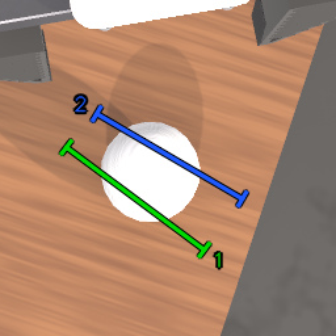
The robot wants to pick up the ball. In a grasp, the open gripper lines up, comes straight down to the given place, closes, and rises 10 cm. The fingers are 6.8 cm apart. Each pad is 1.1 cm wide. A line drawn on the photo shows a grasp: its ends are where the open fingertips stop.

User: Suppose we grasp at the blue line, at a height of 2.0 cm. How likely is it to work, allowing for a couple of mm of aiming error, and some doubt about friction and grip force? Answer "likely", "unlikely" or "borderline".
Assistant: likely
